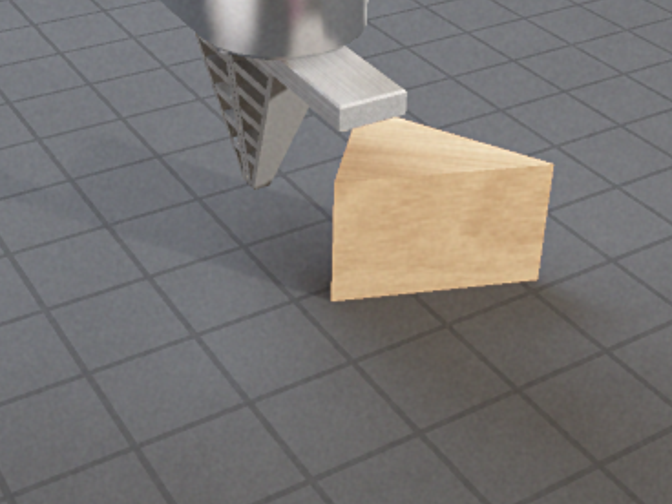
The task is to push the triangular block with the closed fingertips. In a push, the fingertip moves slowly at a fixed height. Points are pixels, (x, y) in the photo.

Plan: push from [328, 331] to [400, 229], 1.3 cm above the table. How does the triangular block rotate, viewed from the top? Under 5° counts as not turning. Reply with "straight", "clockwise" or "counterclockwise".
clockwise
